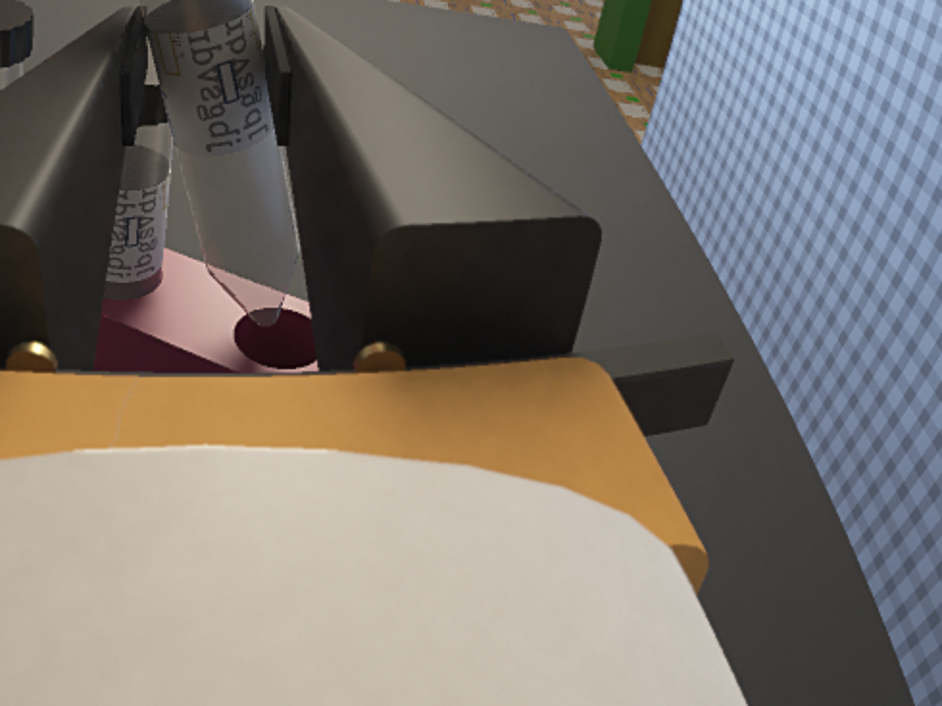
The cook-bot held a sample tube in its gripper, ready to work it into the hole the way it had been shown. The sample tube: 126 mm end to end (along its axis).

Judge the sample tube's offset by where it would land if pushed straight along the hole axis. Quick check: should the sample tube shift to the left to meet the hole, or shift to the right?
It should shift to the right.

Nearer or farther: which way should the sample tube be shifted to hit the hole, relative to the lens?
Nearer

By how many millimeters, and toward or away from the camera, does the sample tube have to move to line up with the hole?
4.0 mm toward the camera.

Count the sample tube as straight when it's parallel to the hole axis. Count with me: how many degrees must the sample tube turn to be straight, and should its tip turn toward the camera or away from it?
3 degrees, toward the camera.

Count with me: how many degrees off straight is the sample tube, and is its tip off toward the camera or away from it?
3 degrees, away from the camera.

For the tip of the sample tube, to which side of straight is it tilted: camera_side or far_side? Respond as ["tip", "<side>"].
["tip", "far_side"]

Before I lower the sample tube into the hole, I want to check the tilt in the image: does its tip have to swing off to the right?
No

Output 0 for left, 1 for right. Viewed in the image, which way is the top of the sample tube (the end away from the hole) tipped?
0
